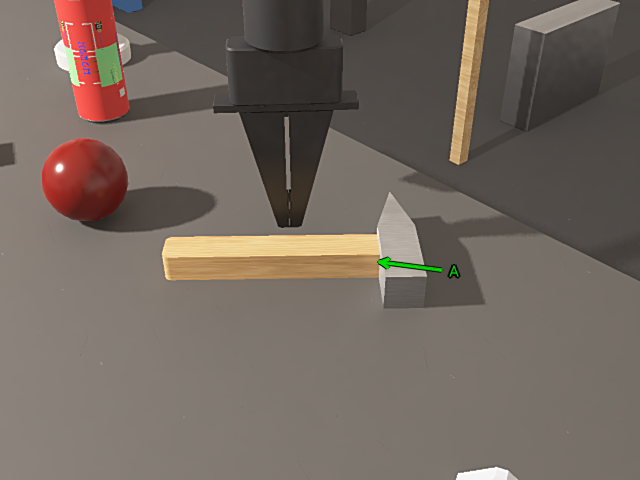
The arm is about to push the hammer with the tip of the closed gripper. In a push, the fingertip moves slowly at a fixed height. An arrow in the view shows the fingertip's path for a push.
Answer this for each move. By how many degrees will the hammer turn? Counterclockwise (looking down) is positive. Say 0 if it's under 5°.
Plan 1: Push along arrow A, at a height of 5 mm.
0
